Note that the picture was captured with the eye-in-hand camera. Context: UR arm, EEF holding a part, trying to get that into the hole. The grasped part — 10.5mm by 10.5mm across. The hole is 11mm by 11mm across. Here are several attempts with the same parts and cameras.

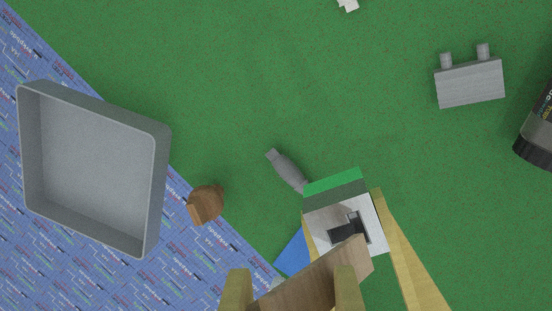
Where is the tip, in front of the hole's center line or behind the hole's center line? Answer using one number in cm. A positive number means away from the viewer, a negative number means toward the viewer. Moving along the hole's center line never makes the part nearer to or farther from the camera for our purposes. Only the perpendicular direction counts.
0.2

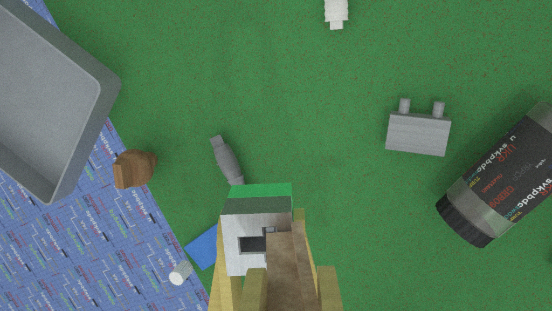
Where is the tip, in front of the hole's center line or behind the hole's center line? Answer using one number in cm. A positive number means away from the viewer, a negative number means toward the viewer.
-0.3

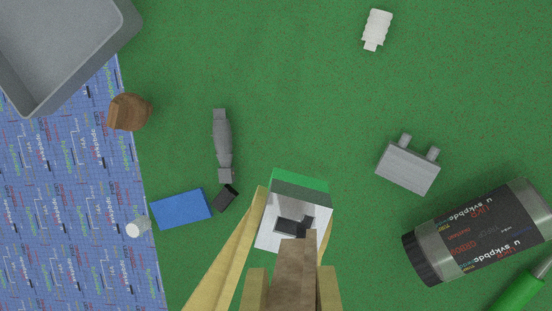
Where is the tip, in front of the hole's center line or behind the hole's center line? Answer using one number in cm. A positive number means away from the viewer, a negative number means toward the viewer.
-0.1

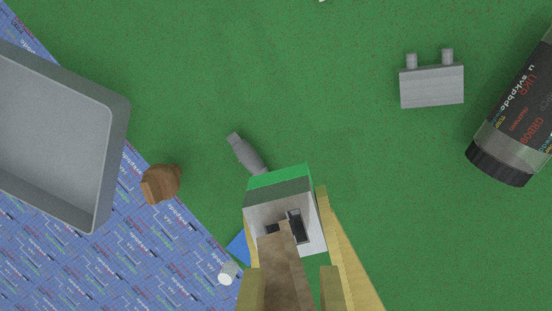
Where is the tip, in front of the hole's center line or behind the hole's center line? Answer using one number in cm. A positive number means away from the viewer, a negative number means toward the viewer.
0.2
